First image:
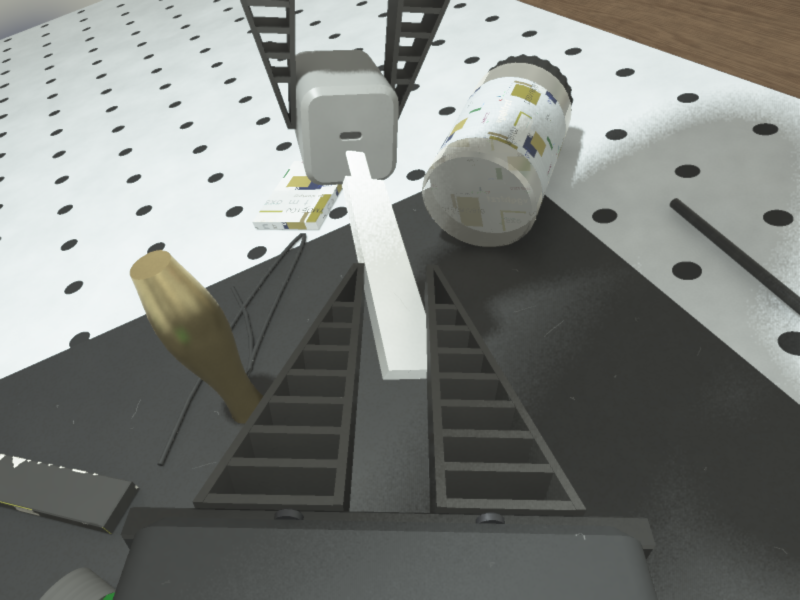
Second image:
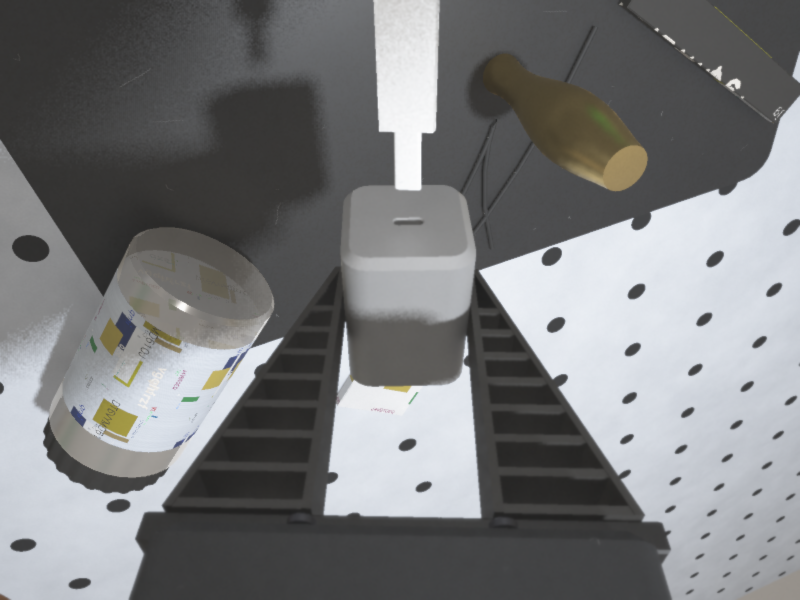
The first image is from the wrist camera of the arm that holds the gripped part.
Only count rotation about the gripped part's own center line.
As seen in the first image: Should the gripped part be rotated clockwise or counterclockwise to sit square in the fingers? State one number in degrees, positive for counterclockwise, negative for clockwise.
19
